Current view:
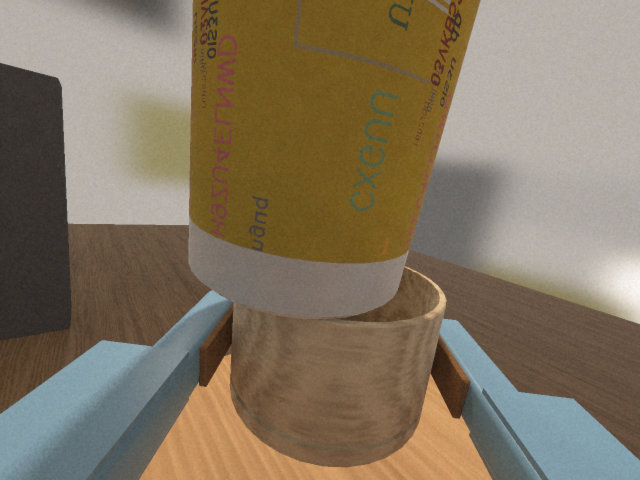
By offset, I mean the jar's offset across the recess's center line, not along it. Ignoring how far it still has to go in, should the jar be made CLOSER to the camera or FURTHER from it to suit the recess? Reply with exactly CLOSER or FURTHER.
FURTHER
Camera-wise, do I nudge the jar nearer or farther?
farther
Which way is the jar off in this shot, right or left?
It's off to the left.
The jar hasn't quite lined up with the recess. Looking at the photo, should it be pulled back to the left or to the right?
It should be pulled back to the right.
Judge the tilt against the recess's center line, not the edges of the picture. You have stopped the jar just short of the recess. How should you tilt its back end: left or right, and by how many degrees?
Left, 3.2°
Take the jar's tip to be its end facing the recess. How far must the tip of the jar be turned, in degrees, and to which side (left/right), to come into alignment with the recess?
3.2 degrees, right
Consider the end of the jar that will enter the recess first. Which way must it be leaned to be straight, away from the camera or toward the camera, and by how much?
Toward the camera, 5.6°
